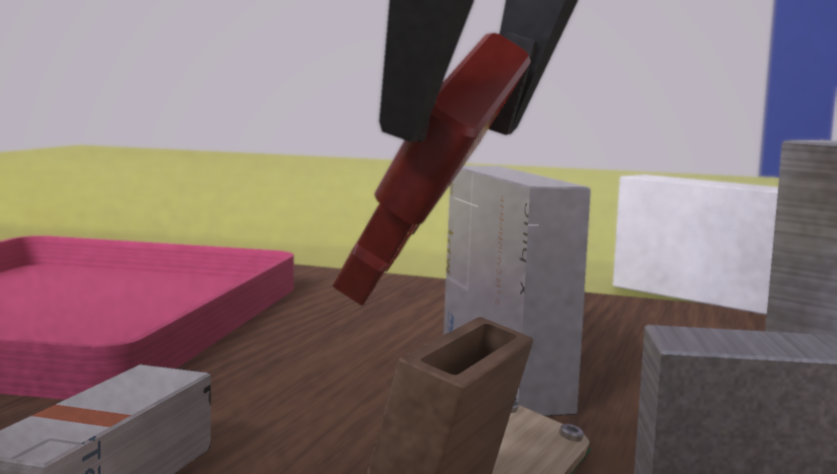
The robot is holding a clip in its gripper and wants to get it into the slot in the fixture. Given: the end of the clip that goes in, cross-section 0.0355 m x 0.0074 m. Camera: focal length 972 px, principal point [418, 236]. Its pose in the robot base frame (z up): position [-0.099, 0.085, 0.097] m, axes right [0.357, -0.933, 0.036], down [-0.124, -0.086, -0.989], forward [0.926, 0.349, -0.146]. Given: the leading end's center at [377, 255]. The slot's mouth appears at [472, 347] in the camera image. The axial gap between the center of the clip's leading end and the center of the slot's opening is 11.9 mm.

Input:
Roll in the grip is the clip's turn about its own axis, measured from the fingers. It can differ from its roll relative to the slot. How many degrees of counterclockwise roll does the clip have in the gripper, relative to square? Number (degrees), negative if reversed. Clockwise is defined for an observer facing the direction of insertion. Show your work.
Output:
Across its leading end, its midline runs from [362, 245] to [392, 264]
Square in the fingers, that would run from [365, 243] to [389, 266]
So it's rolled about 16° counterclockwise
Answer: 16
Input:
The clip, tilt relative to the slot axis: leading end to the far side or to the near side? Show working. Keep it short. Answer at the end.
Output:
If it were straight, the clip would be seen about 74° from end-on
It's seen about 51° from end-on
Its back end leans 74 - 51 = 23° to the near side, so its leading end points to the far side
Answer: Far side
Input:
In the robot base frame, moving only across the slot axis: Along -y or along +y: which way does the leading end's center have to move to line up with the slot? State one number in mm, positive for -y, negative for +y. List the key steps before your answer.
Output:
Move right ≈ 24.0 mm, along [0.29, -0.93, -0.23]
Move to the far side ≈ -5.7 mm, along [0.96, 0.28, 0.09]
y: 24.0 × -0.93 + -5.7 × 0.28 = -23.9 mm
Answer: 23.9
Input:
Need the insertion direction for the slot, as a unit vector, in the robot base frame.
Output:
[0.02, 0.24, -0.97]
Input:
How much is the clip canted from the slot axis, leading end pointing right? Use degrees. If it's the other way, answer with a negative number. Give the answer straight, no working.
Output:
-14
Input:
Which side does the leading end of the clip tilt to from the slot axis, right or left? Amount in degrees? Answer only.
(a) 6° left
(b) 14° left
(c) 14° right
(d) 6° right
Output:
b
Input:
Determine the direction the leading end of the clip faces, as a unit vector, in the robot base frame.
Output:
[0.32, 0.55, -0.77]
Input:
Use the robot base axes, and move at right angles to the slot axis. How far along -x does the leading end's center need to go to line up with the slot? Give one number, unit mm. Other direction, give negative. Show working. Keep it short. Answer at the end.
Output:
Move right ≈ 24.0 mm, along [0.29, -0.93, -0.23]
Move to the far side ≈ -5.7 mm, along [0.96, 0.28, 0.09]
x: 24.0 × 0.29 + -5.7 × 0.96 = 1.5 mm
Answer: -1.5
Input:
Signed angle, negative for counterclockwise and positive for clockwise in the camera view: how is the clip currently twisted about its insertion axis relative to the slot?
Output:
-13°
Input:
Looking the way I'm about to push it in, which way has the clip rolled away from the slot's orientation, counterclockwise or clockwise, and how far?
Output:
Counterclockwise, 13°.
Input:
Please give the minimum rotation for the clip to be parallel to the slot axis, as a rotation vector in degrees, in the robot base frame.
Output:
[-20, 18, 4]
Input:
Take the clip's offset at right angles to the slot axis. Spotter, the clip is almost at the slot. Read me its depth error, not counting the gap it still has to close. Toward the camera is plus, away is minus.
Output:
-5.7 mm
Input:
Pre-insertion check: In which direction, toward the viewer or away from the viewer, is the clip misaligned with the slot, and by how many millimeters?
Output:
Away from the viewer, 5.7 mm
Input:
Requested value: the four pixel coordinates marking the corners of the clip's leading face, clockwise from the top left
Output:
[390, 209], [418, 228], [362, 306], [331, 286]
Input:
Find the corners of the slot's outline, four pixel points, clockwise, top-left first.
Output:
[418, 360], [485, 322], [518, 336], [455, 376]
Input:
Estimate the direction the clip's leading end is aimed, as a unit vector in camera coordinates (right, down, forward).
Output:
[-0.43, 0.68, 0.60]
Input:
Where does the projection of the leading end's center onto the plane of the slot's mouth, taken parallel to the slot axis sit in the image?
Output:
[363, 307]
